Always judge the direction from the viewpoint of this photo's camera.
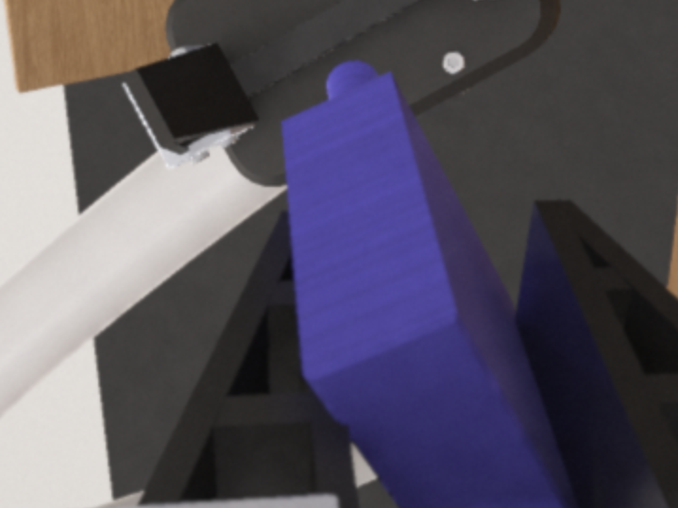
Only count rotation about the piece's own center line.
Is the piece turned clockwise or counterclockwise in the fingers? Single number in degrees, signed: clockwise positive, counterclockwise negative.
-27
